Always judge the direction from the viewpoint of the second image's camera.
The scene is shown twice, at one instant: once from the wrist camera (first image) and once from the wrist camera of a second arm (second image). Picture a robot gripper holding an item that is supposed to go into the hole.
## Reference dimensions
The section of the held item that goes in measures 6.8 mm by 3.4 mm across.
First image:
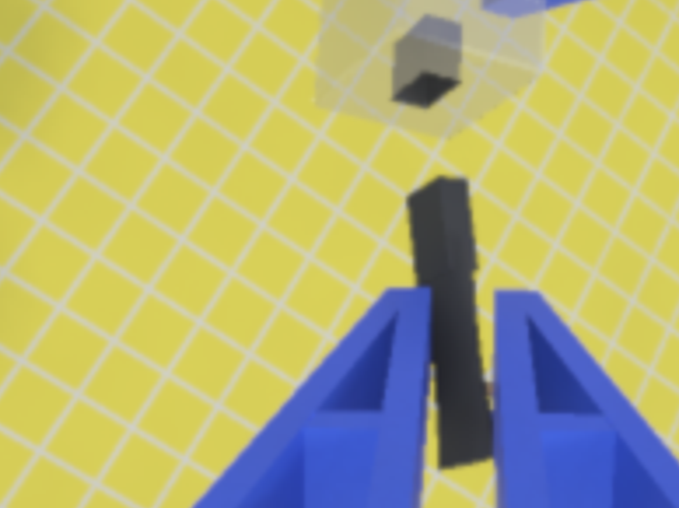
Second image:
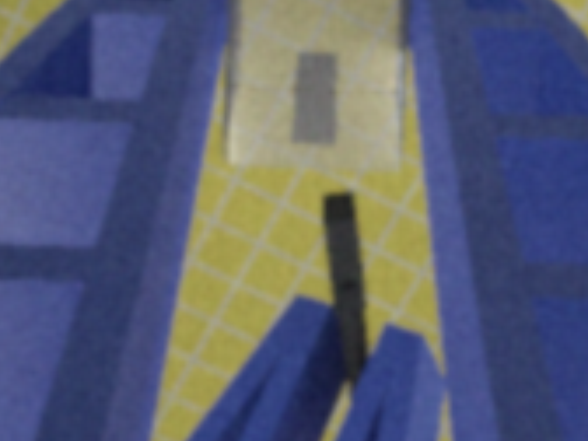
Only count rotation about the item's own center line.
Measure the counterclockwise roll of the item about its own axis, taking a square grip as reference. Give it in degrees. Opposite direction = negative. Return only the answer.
31
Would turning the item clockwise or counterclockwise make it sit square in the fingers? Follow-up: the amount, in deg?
31° clockwise
